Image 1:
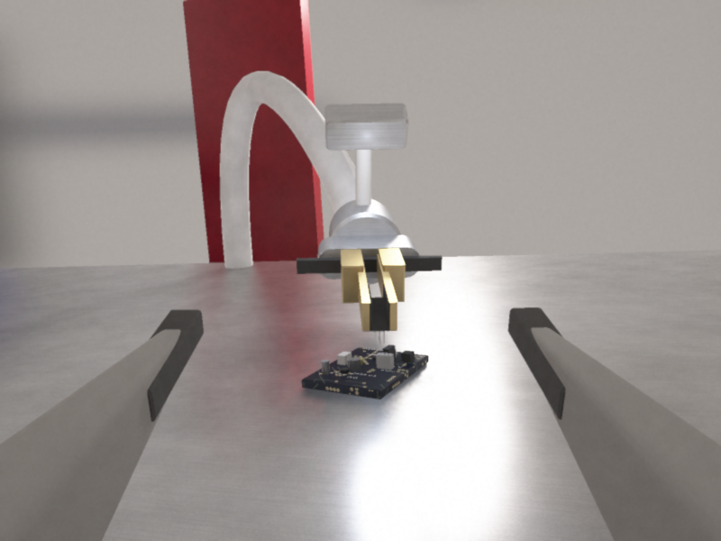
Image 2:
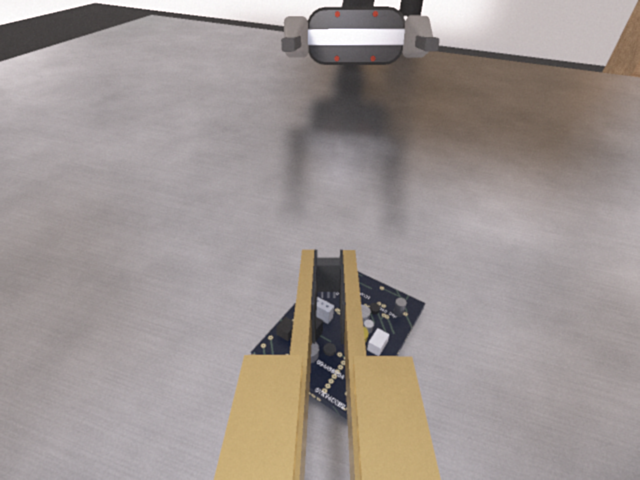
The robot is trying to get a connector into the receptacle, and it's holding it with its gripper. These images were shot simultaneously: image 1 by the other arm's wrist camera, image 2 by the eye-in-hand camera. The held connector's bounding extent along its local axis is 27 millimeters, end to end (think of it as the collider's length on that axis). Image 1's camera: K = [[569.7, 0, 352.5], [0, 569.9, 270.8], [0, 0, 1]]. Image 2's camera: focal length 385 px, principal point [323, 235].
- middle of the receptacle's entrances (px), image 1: [384, 353]
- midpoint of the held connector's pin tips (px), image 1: [379, 343]
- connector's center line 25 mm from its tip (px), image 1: [378, 301]
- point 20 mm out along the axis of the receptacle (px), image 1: [382, 320]
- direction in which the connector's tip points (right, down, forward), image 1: [0.02, 1.00, -0.05]
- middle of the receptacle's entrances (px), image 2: [322, 303]
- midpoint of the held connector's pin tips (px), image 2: [328, 297]
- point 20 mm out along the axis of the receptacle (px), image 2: [324, 271]
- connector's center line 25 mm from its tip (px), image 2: [328, 264]
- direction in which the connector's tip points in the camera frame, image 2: [0.01, 0.61, 0.79]
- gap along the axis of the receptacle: 5.9 mm
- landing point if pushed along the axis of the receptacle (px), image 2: [327, 306]
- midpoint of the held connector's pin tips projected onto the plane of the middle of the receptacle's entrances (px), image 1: [380, 353]

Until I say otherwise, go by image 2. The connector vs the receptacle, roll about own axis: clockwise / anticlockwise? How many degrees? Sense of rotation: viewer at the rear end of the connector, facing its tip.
anticlockwise, 32°

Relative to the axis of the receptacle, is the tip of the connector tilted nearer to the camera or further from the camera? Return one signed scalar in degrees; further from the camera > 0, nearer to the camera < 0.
12

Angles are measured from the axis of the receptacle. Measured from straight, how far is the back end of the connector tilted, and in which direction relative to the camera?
12°, toward the camera

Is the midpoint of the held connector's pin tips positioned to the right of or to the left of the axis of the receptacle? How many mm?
right, 2.4 mm

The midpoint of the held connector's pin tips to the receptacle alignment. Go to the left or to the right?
left

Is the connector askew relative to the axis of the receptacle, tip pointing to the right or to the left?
right

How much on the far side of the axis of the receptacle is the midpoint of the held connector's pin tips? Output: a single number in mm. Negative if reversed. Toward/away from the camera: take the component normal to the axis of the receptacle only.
-1.3

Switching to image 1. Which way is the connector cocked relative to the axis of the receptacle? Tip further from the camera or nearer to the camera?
nearer

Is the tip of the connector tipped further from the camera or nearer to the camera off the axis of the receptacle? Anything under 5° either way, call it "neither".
nearer
